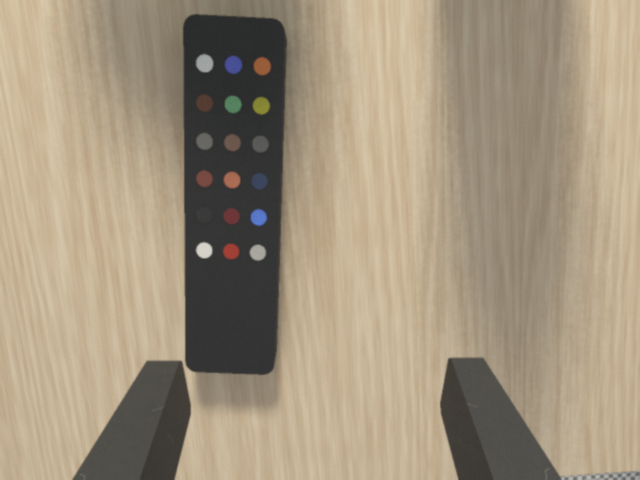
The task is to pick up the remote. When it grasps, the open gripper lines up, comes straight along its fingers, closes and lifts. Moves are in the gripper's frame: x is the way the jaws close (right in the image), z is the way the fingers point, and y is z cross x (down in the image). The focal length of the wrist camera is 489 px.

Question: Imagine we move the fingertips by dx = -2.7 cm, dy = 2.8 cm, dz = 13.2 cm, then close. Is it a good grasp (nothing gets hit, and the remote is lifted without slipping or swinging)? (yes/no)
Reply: no
